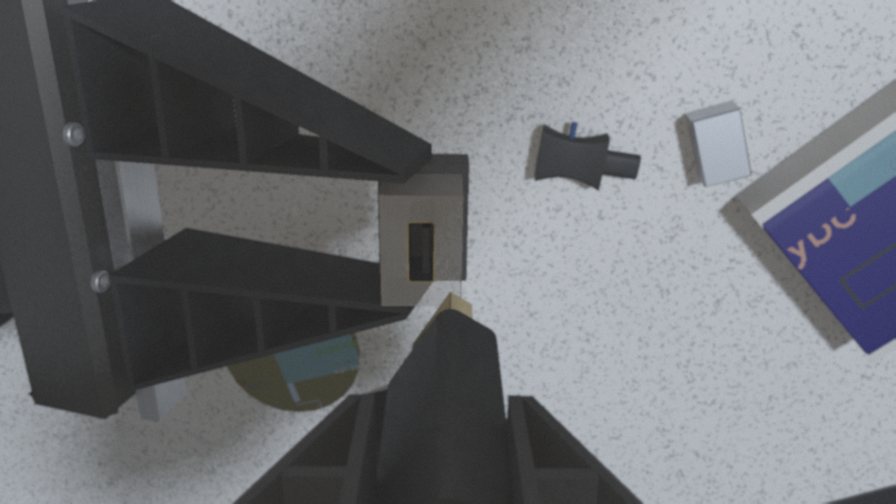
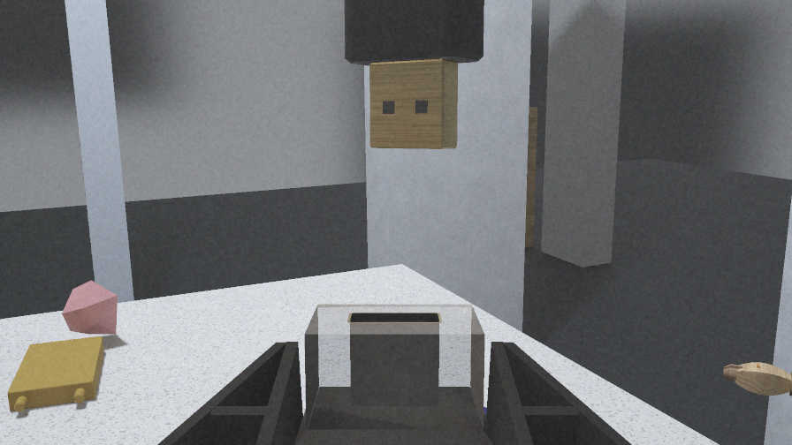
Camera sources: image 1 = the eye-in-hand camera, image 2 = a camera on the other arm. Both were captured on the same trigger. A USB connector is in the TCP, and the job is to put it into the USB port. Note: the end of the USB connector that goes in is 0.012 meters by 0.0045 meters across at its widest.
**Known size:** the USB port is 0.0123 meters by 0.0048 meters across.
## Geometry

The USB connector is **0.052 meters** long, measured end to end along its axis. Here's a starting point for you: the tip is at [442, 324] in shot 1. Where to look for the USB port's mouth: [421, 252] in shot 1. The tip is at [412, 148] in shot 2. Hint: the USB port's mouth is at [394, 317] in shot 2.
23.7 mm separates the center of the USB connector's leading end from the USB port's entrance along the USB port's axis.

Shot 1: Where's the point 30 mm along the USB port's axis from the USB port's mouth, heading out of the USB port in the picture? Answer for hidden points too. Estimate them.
[415, 329]

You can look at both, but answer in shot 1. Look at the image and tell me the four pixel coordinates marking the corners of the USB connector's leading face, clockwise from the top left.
[450, 290], [472, 303], [434, 356], [411, 344]

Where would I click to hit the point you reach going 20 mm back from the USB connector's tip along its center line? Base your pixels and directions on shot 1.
[441, 391]

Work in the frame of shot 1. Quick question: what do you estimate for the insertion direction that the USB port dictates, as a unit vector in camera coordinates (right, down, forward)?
[0.00, -0.40, 0.92]

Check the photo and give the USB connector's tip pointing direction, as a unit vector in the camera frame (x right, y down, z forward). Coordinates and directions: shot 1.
[0.00, -0.40, 0.92]

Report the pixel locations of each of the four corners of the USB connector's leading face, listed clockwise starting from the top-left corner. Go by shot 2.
[369, 148], [385, 147], [457, 148], [442, 149]

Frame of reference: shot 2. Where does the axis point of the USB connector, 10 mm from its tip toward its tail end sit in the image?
[413, 76]

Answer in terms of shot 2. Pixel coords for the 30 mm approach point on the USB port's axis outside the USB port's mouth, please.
[394, 101]

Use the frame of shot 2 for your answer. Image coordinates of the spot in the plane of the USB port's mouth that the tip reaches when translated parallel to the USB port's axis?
[412, 310]

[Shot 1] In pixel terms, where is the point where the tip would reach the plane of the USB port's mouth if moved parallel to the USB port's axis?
[442, 264]

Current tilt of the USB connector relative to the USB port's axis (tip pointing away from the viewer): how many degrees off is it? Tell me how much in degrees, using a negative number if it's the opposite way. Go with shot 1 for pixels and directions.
0

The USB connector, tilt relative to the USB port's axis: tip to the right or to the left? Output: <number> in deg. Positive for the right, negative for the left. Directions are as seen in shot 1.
0

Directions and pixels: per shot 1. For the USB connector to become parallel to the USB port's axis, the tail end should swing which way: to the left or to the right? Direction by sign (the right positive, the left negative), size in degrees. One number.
0

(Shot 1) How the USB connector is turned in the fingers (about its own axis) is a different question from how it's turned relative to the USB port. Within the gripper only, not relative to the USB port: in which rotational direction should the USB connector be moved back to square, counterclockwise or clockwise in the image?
Counterclockwise

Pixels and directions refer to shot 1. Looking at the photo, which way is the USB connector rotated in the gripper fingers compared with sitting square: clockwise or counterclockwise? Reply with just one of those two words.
clockwise

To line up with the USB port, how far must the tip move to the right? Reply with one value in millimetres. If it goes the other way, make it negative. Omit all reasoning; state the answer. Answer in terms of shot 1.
-4.2

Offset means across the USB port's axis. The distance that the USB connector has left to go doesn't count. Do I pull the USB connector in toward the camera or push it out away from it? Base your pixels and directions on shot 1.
Pull it in toward the camera, 2.5 mm.

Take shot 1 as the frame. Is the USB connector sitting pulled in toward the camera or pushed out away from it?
Pushed out away from the camera, 2.5 mm.

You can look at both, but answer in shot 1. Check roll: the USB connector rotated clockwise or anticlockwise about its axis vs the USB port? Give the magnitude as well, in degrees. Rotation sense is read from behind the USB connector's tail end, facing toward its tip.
32 degrees clockwise
